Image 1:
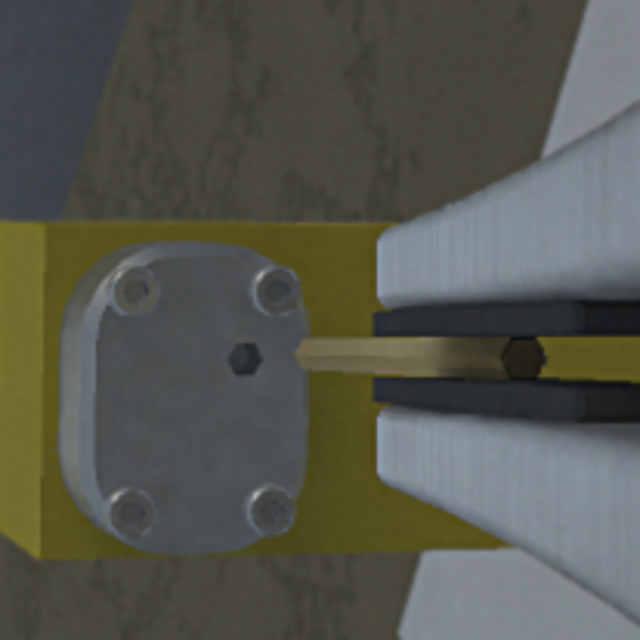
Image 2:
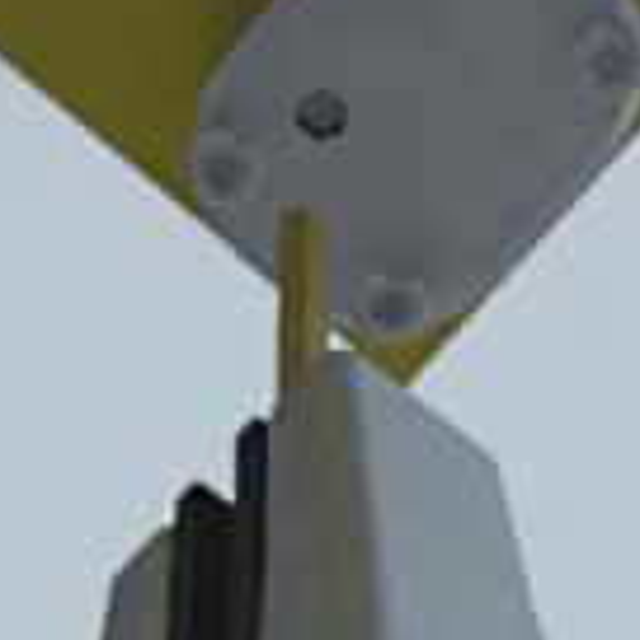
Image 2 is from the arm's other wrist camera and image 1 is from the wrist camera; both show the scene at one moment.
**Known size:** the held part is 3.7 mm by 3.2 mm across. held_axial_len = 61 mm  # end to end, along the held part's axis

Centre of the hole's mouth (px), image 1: (245, 359)
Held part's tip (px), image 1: (311, 354)
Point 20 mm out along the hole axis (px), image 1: (313, 375)
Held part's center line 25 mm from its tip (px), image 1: (381, 355)
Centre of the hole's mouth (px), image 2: (321, 114)
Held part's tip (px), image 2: (301, 227)
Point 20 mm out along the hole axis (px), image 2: (307, 171)
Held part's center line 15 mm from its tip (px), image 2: (302, 315)
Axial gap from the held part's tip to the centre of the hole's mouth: 24 mm
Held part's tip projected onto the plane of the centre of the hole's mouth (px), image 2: (318, 155)
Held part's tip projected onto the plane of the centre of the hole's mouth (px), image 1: (230, 337)

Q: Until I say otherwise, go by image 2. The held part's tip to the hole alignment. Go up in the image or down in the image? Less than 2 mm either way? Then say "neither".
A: Up

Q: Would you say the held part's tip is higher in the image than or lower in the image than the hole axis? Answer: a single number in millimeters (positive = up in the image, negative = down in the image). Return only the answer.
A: -3

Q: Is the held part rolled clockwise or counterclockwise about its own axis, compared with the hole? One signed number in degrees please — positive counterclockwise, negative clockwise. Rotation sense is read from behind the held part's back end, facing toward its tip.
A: 0

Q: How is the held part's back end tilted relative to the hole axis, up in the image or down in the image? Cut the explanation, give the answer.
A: Down

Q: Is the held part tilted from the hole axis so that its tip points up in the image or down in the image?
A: Up

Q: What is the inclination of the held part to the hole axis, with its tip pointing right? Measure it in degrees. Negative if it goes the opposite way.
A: -4

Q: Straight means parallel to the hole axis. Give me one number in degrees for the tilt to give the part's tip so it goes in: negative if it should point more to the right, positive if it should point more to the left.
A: -4°

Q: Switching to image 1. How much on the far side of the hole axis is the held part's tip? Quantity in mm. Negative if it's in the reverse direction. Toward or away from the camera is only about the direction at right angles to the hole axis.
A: -2

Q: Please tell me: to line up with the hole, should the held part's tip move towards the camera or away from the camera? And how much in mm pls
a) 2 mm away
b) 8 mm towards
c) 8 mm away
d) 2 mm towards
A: a

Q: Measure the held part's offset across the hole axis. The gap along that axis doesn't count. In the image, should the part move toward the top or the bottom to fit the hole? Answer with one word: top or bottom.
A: bottom

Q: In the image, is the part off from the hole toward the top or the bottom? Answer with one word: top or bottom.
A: top
